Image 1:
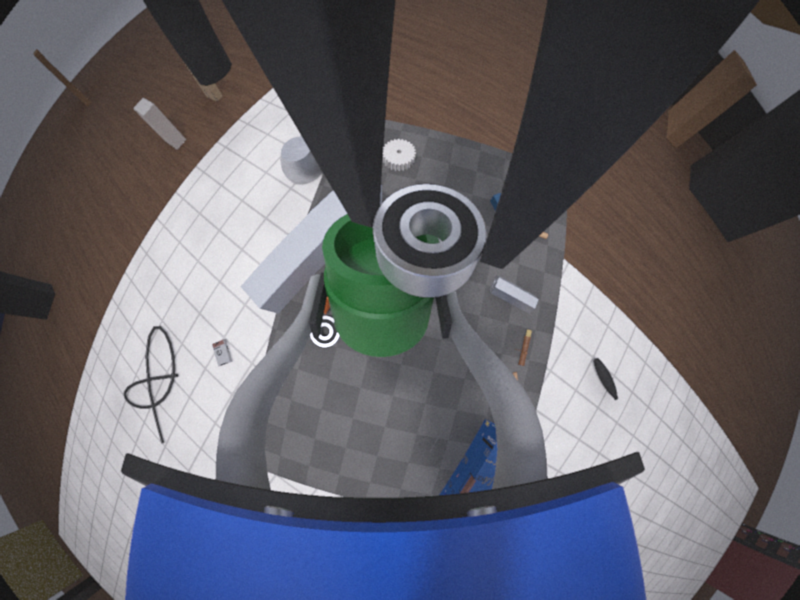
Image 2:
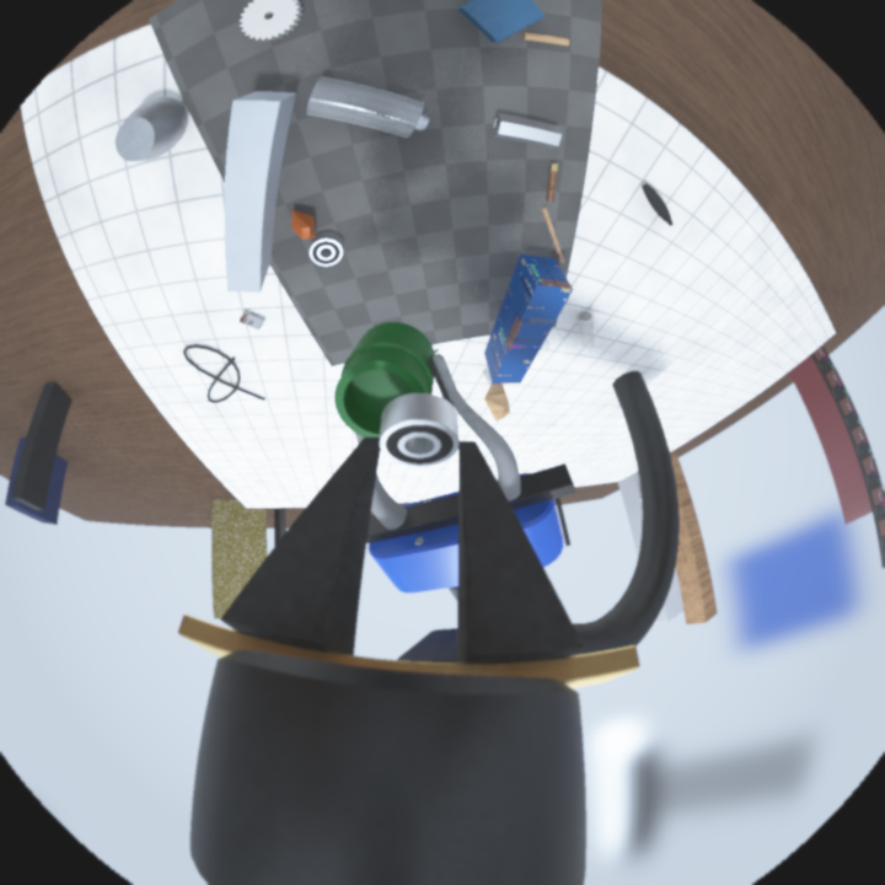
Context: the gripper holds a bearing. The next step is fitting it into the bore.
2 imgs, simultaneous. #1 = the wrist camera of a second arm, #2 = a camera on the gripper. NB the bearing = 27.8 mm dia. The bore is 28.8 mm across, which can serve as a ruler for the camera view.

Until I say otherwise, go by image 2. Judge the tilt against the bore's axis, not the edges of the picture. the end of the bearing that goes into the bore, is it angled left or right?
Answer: left

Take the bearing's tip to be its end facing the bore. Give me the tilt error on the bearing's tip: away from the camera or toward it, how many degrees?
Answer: Toward the camera, 14°

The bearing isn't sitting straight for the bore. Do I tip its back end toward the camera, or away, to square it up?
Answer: Toward

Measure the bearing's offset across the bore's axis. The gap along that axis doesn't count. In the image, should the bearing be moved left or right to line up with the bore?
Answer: Left

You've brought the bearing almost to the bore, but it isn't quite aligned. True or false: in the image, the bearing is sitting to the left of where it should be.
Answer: False
